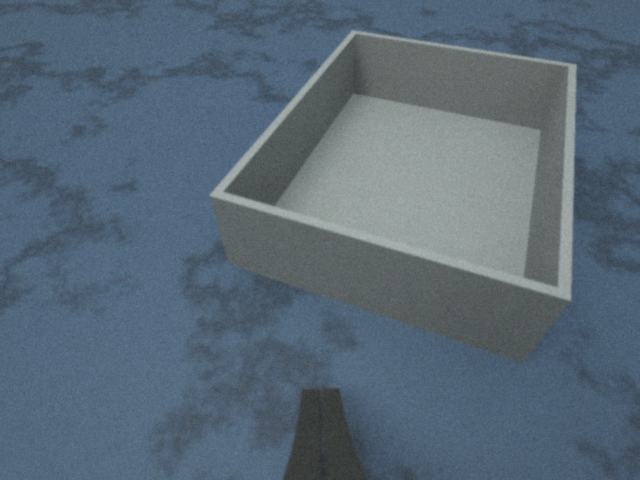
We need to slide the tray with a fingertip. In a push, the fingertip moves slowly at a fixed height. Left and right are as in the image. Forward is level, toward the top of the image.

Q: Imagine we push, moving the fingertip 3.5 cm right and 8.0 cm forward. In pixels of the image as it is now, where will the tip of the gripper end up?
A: (391, 234)

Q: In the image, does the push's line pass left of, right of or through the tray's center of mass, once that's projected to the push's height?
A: Through it

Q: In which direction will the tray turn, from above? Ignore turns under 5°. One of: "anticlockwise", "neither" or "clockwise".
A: neither
